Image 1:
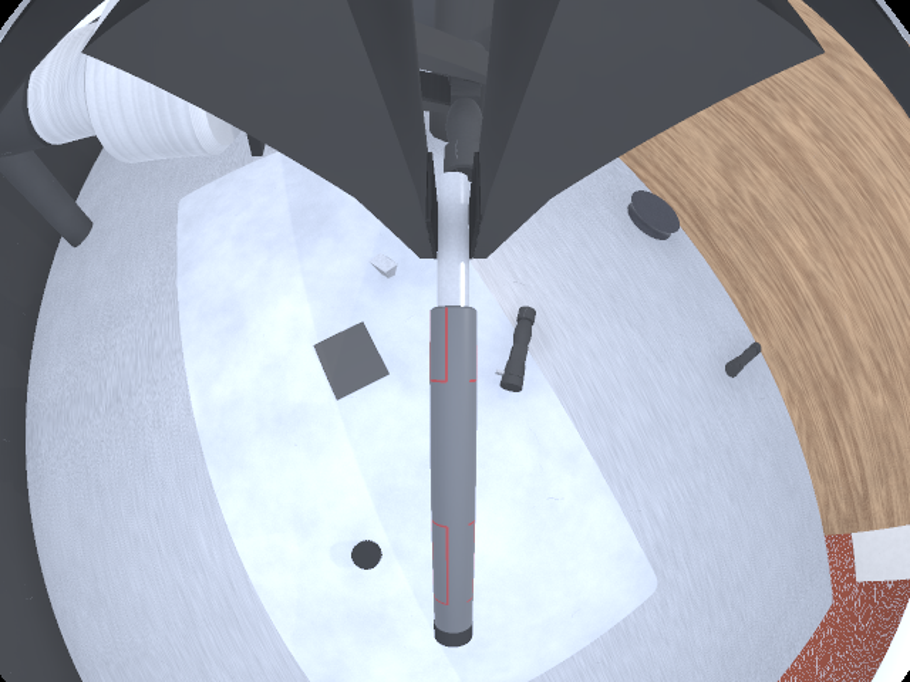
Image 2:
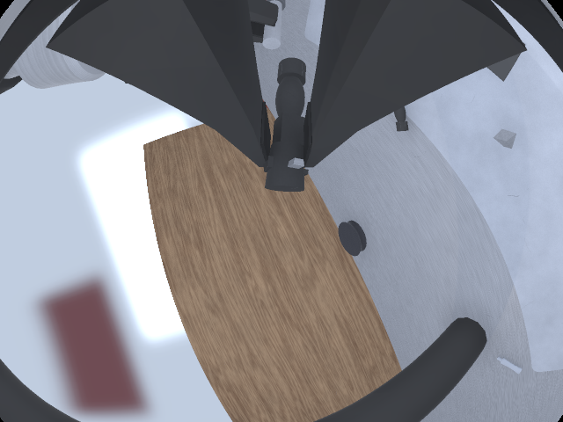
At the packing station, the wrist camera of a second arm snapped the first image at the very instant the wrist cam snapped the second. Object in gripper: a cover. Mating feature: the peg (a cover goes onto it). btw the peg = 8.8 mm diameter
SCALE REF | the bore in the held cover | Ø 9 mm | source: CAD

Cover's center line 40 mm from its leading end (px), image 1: (465, 90)
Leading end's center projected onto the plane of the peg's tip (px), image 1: (463, 197)
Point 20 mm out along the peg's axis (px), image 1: (453, 128)
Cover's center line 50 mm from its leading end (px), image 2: (286, 156)
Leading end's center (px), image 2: (292, 65)
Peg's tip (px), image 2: (271, 43)
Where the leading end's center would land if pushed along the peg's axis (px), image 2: (292, 53)
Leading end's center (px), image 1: (463, 173)
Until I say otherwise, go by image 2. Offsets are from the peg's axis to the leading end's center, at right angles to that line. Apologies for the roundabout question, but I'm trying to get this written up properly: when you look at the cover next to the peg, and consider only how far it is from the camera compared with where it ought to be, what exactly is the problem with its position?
It's too far from the camera
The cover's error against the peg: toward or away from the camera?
Away
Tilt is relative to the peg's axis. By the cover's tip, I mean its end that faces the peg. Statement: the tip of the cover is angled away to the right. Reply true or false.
true
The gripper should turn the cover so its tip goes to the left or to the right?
So the tip goes to the left.
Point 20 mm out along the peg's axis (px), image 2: (269, 71)
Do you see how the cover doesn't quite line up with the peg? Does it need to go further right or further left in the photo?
It needs to go further left.
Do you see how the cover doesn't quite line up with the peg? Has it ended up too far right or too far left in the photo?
It's ended up too far right.
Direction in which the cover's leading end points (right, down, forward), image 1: [-0.03, 1.00, 0.01]
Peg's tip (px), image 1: (453, 178)
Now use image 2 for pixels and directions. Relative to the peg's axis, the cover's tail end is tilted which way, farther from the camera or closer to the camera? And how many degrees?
Farther, 1 degree
